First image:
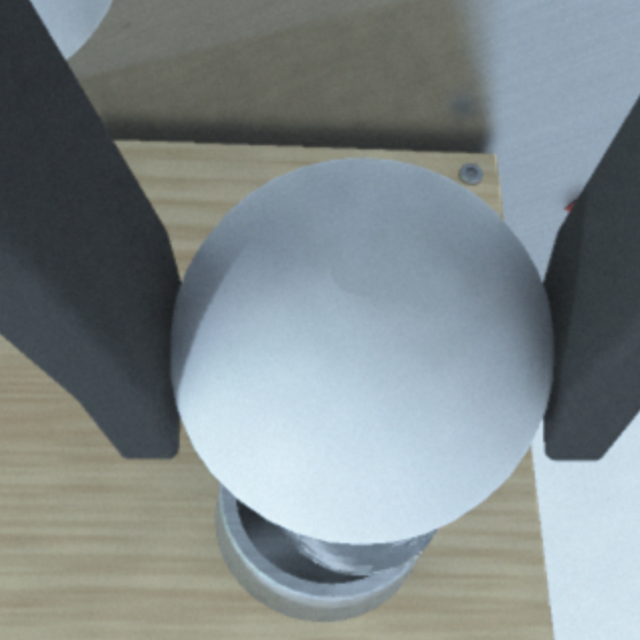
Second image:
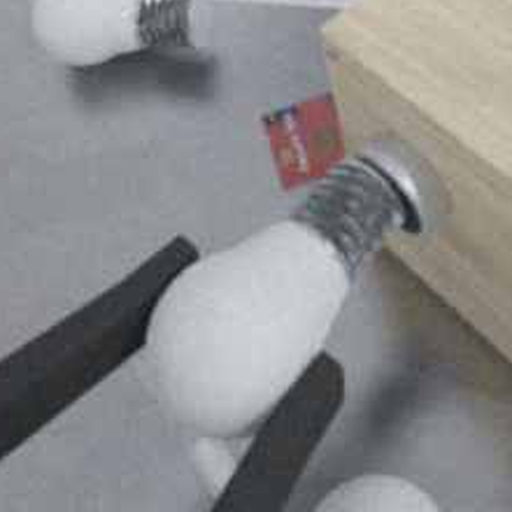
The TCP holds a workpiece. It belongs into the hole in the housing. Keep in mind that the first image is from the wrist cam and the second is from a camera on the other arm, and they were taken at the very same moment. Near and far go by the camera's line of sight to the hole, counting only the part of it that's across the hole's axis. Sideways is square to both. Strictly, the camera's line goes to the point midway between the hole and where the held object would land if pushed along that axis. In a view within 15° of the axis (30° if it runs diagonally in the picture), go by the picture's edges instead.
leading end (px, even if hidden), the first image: [361, 493]
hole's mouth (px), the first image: [327, 495]
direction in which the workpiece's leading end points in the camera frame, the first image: [0.02, 0.36, 0.93]
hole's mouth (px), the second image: [387, 196]
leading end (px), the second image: [371, 190]
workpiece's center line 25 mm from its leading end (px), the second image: [313, 255]
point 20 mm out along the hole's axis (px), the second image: [335, 244]
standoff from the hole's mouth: 2.2 mm
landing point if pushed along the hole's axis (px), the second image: [376, 185]
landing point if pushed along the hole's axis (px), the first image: [358, 499]
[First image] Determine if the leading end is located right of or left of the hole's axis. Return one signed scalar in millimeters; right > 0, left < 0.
4.4
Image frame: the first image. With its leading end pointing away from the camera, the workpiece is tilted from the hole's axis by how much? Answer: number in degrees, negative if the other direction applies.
8
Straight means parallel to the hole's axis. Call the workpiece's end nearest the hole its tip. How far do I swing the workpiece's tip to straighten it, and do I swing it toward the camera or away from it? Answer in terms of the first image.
8°, toward the camera
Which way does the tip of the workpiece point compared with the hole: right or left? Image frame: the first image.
Right
